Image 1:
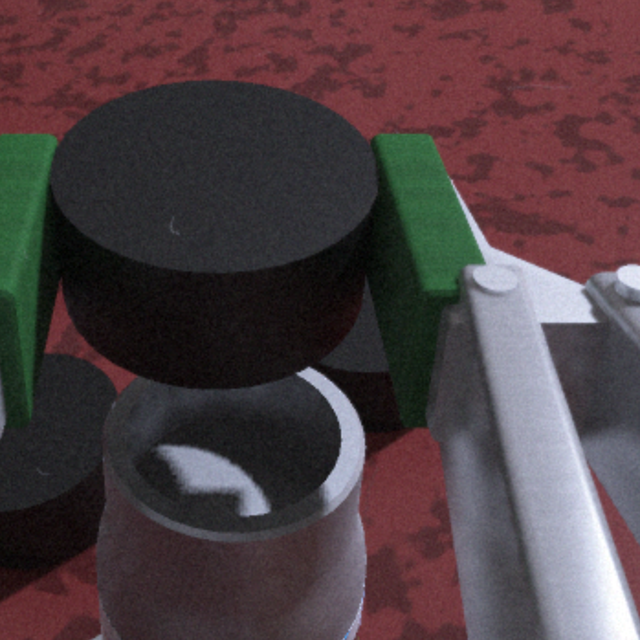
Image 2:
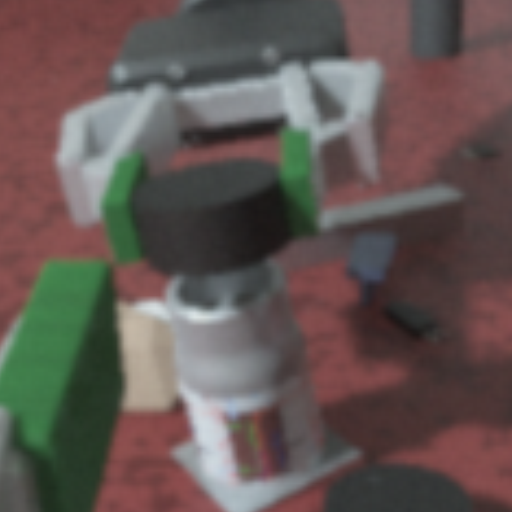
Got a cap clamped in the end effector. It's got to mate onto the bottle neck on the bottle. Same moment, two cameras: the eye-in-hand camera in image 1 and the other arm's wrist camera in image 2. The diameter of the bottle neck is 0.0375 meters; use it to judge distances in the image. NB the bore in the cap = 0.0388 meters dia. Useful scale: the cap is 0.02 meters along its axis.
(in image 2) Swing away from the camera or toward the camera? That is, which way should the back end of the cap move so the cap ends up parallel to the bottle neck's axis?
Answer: toward
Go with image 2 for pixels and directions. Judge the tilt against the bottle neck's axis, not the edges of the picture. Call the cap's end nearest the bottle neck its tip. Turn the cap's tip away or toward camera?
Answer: away
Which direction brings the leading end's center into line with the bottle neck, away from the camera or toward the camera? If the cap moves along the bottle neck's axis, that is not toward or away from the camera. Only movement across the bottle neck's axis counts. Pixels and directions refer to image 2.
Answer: away
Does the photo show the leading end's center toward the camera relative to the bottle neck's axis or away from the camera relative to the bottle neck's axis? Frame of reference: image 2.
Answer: toward
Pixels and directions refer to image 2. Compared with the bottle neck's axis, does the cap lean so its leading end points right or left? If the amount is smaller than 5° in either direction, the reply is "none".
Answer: none
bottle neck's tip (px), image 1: [233, 429]
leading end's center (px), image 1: [213, 276]
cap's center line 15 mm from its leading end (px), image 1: [214, 193]
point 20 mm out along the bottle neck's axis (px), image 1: [235, 319]
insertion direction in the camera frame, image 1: [0.00, 0.86, 0.51]
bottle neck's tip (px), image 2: [225, 283]
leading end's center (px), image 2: [220, 248]
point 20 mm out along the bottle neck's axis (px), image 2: [211, 225]
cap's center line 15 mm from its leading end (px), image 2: [209, 199]
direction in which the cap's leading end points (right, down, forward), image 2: [0.16, 0.90, 0.41]
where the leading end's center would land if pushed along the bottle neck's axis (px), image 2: [232, 301]
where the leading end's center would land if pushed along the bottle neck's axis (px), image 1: [212, 372]
